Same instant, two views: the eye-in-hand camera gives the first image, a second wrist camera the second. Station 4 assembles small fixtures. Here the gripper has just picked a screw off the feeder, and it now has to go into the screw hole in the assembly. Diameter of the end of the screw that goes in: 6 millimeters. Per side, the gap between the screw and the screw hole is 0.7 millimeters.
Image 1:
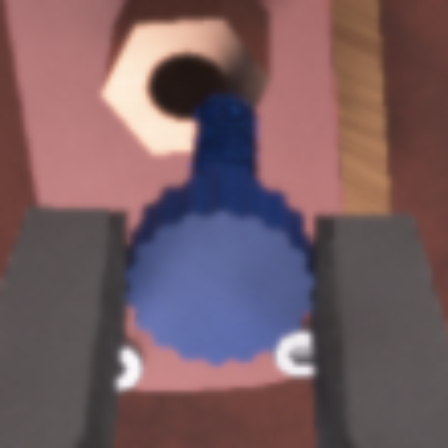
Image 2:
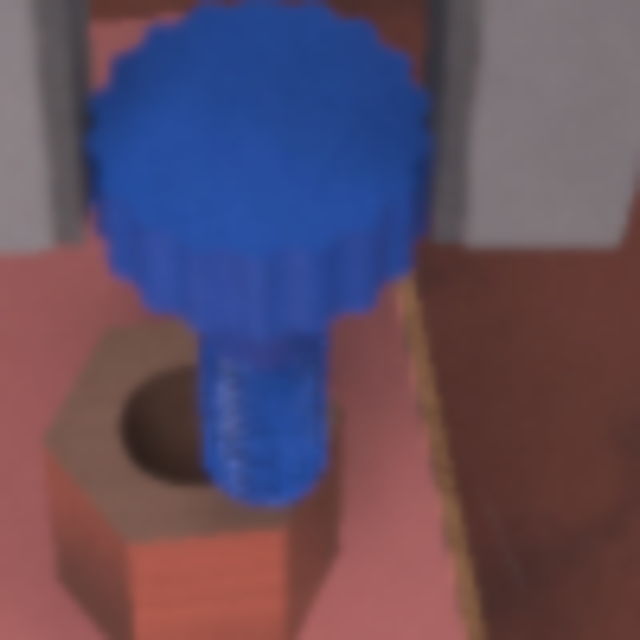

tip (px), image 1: (226,121)
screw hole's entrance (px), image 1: (186,87)
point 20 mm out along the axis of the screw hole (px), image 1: (178,218)
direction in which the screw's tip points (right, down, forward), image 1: [-0.01, -0.44, 0.90]
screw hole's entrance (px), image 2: (192,425)
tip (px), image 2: (266,457)
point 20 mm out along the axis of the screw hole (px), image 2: (181,160)
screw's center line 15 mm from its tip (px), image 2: (262,263)
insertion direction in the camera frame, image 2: [0.03, 0.64, 0.77]
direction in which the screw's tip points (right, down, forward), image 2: [0.04, 0.64, 0.77]
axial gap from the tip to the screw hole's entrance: 1 mm
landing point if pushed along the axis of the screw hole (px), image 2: (266,470)
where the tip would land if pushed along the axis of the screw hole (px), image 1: (226,114)
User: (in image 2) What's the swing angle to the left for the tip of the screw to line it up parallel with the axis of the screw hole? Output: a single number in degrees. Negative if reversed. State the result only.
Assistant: 1
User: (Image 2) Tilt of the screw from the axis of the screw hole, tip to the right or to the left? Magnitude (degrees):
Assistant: 1° right
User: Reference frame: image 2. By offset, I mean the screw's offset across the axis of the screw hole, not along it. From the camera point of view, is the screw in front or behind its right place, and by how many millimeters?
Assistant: In front, 3 mm
